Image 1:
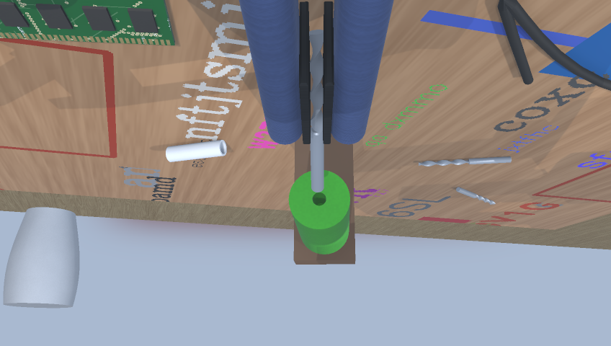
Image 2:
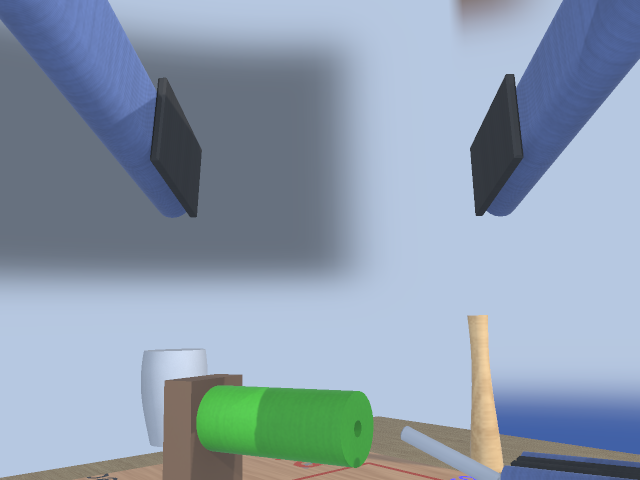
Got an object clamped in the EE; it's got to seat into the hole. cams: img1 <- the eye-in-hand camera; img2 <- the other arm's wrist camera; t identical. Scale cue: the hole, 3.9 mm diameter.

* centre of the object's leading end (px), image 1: [317, 188]
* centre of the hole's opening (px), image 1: [319, 199]
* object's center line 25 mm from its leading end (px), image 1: [316, 122]
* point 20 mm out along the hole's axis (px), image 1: [316, 178]
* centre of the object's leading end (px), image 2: [403, 432]
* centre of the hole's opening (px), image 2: [357, 428]
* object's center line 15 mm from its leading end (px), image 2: [464, 464]
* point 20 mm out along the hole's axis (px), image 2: [439, 435]
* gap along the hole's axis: 11.6 mm
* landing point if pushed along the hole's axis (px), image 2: [357, 428]
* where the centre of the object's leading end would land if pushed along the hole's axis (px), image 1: [319, 199]
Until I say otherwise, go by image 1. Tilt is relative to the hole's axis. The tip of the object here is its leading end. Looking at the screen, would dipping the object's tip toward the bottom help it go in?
No
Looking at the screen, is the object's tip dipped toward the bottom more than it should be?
Yes
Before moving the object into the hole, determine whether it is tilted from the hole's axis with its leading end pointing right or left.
left
